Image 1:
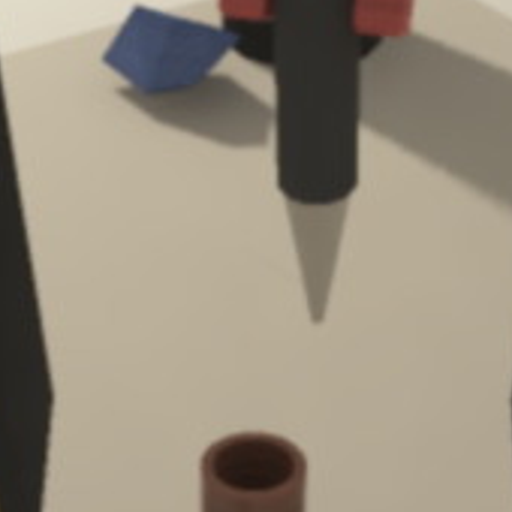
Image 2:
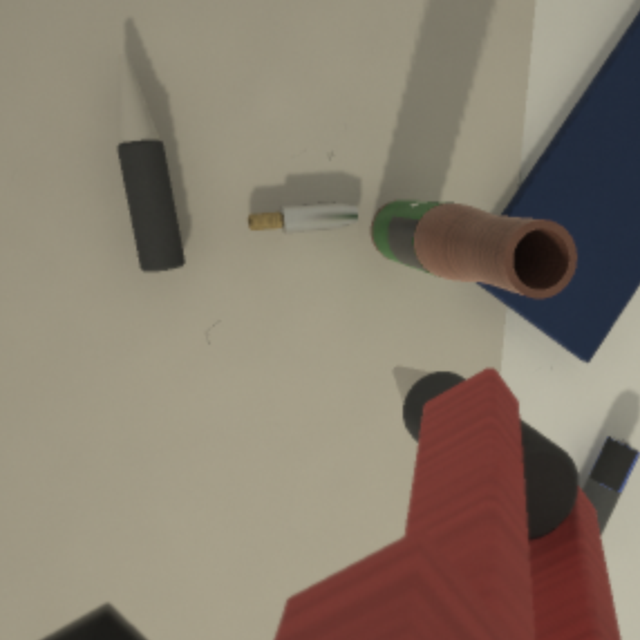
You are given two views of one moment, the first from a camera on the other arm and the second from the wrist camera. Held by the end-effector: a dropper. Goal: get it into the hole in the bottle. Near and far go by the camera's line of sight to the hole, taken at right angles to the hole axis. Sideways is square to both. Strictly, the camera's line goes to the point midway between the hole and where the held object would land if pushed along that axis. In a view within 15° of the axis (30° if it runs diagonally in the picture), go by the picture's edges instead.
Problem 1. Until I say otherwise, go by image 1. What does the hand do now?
Move the dropper 9.9 mm left and 37.5 mm toward the camera. Then guide it straight in.
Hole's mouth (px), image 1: [253, 464]
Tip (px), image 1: [317, 319]
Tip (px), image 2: [397, 371]
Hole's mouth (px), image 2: [541, 259]
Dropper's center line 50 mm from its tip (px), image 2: [491, 454]
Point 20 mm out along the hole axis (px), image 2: [585, 268]
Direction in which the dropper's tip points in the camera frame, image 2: [-0.36, -0.16, 0.92]
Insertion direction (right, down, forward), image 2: [-0.34, -0.13, 0.93]
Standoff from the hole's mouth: 2.2 mm
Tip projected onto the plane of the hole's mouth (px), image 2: [395, 368]
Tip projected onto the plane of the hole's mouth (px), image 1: [317, 330]

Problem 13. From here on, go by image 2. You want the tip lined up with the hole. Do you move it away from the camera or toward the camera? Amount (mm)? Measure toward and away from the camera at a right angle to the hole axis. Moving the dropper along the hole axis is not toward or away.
Away, 20.1 mm
